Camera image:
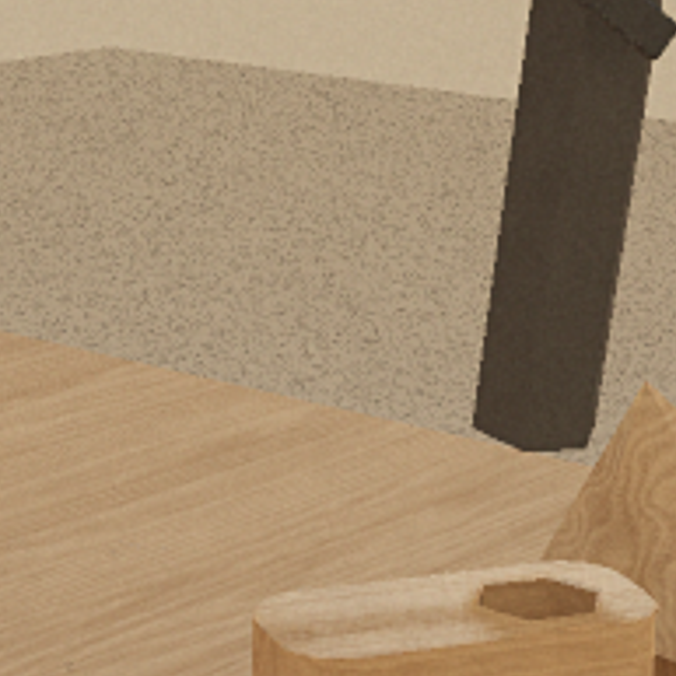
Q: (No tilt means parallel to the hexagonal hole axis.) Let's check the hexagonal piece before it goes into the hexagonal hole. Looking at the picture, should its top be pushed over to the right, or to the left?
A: Left

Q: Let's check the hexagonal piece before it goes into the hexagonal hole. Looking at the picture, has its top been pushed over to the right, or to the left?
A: Right

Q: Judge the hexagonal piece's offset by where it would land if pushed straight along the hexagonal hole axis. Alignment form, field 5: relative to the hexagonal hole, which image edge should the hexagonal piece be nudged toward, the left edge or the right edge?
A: Right edge

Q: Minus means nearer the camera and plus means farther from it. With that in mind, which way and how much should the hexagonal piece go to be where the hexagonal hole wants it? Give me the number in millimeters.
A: +3 mm

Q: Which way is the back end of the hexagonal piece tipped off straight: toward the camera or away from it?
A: The back end is tipped toward the camera.

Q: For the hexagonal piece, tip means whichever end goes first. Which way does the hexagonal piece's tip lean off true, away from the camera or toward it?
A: Away

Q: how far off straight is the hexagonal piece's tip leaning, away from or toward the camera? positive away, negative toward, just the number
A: +7°
